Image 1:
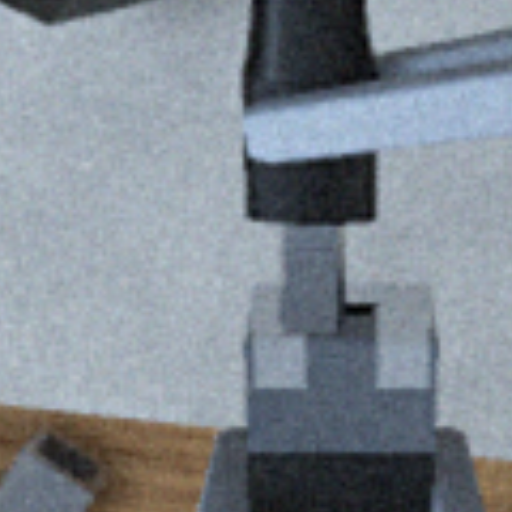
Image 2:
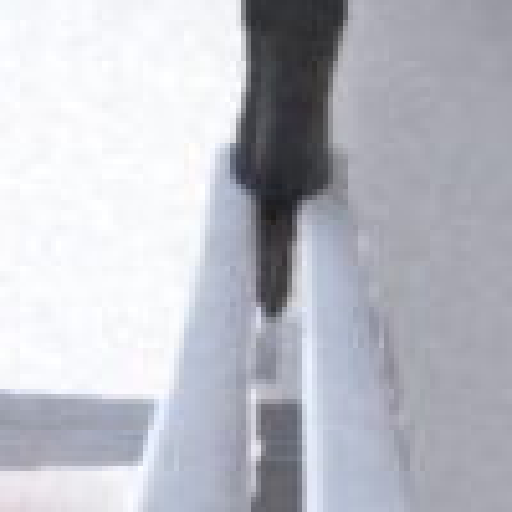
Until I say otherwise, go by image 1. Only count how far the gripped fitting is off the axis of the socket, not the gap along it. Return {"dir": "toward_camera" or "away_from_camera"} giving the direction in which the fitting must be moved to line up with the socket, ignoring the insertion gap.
{"dir": "away_from_camera"}
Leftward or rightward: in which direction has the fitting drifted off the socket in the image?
Leftward
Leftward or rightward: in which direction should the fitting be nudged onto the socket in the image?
Rightward
